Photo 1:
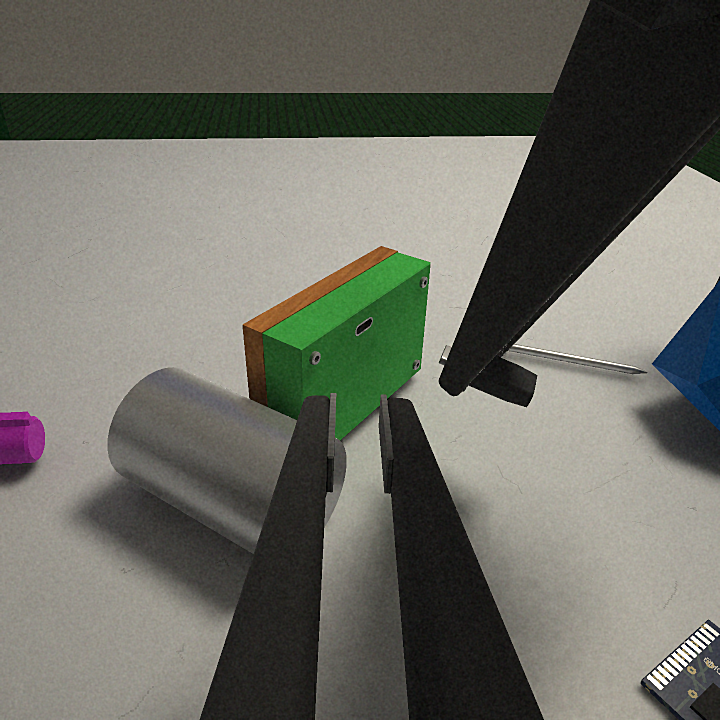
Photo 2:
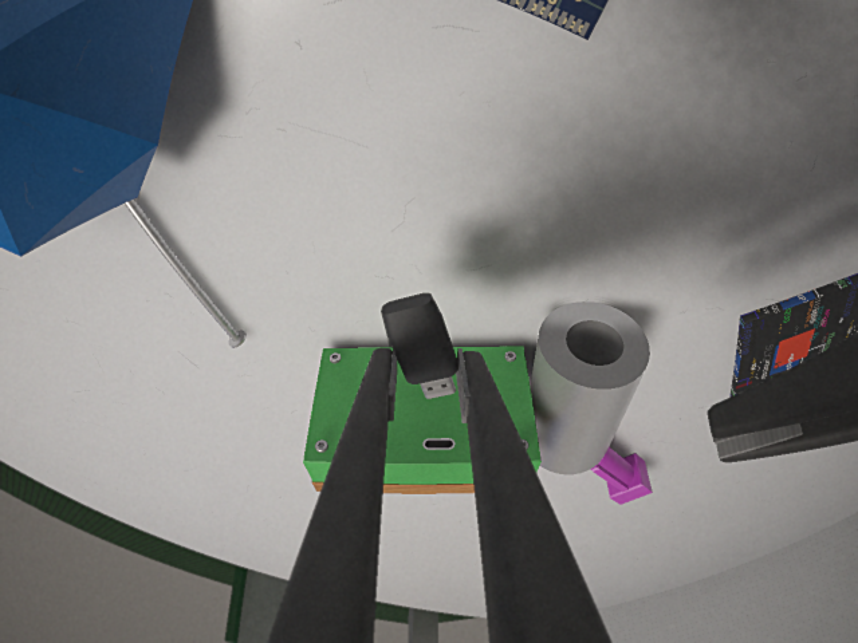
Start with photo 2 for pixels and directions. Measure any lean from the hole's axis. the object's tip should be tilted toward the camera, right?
no

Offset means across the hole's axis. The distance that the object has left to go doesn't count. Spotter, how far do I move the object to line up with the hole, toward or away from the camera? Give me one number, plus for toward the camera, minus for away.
-1.0 mm

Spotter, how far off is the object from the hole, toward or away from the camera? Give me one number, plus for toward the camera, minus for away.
+1.0 mm

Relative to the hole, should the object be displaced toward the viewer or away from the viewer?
Away from the viewer

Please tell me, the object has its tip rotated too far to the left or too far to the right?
Too far to the right.

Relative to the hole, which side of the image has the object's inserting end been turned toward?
Right

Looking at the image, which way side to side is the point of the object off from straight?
Right
